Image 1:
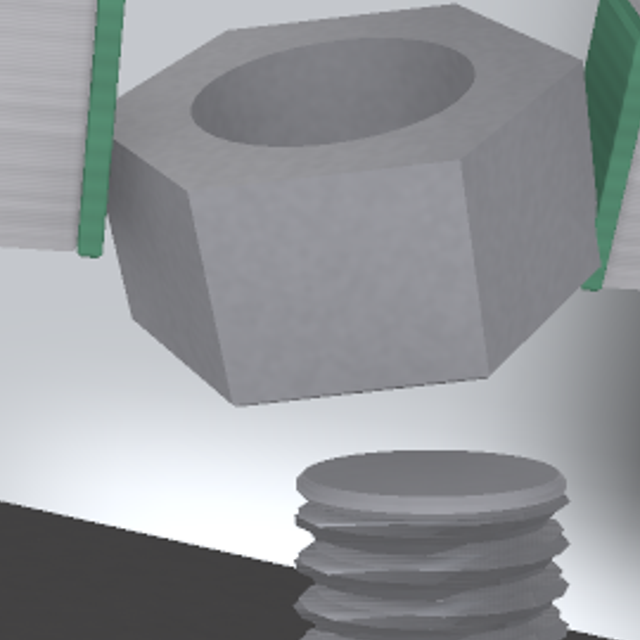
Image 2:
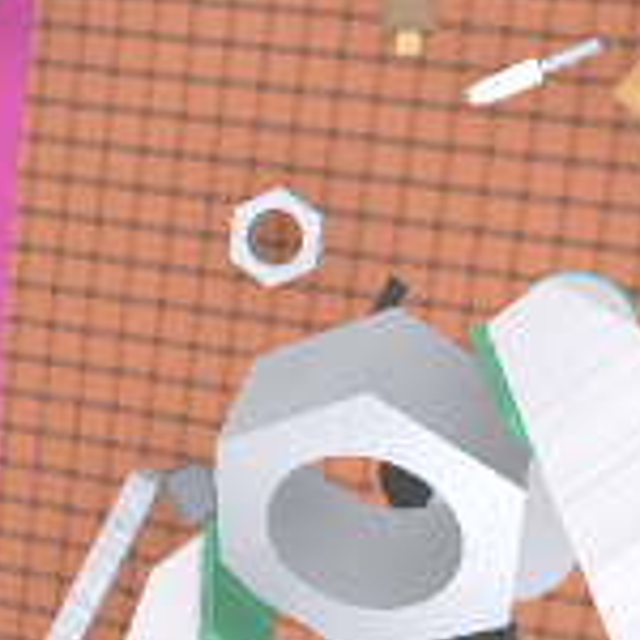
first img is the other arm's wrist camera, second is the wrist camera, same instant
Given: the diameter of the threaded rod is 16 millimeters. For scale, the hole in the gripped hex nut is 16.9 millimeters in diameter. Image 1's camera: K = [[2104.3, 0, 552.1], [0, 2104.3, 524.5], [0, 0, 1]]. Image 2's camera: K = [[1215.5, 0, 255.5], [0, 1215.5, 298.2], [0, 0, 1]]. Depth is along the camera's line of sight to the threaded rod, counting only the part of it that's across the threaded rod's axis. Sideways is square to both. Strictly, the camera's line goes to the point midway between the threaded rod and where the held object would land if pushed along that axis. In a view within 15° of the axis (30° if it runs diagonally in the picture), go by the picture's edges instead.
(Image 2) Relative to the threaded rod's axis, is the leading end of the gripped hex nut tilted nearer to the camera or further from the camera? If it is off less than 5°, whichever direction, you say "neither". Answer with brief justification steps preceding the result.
Leading end at (389, 438)
10 mm back along its center line: (370, 507)
If it were straight, that would be at (365, 468)
The difference has a component of 34.3 px further from the camera
At about 10.8 px/mm, that's 34.3 / 10.8 = 3.2 mm
Its tail end leans asin(3.2 / 10) = 19° that way, so its leading end points nearer to the camera
=> nearer
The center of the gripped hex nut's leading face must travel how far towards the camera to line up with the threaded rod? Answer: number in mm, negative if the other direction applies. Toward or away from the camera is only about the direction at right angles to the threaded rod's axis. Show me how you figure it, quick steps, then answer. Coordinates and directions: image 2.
Image 2: leading end at (389, 438), threaded rod at (501, 530)
Image 1: leading end at (367, 295), threaded rod at (431, 472)
Let g be the gap along the axis, d the offset away from image 2's camera, and s the offset to the right in image 2
s ≈ -13.4 mm
In image 2 it looks -4.0 mm out along the axis: 0.35 g + 0.93 d + 0.14 s = -4.0
In image 1 it looks 11.0 mm out along the axis: 0.98 g - 0.11 d - 0.14 s = 11.0
Solving: g = 8.7 mm, d = -5.6 mm
=> -5.6
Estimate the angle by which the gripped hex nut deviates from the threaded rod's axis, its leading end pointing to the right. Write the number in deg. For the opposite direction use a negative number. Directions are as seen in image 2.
-11
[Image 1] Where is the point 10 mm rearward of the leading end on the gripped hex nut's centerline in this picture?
(342, 146)
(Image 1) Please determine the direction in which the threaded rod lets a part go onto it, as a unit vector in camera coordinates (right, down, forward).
[-0.01, 0.98, 0.21]
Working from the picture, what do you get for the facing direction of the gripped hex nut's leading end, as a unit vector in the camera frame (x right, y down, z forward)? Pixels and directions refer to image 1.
[0.10, 0.84, 0.54]
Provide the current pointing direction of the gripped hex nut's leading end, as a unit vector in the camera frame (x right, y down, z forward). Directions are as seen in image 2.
[0.26, -0.50, 0.82]
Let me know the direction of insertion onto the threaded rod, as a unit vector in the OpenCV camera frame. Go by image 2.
[0.31, -0.15, 0.94]
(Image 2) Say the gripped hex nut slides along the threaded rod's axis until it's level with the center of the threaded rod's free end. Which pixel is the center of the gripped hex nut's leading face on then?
(407, 417)
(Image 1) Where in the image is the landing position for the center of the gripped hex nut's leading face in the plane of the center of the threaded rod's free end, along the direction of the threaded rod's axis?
(368, 431)
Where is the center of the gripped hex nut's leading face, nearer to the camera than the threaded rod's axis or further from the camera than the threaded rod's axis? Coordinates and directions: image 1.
further
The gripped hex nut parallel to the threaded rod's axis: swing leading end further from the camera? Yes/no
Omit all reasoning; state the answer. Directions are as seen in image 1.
no
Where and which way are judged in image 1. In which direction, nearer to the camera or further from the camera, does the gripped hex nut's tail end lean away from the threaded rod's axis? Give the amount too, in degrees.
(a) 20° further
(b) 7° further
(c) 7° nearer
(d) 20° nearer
d
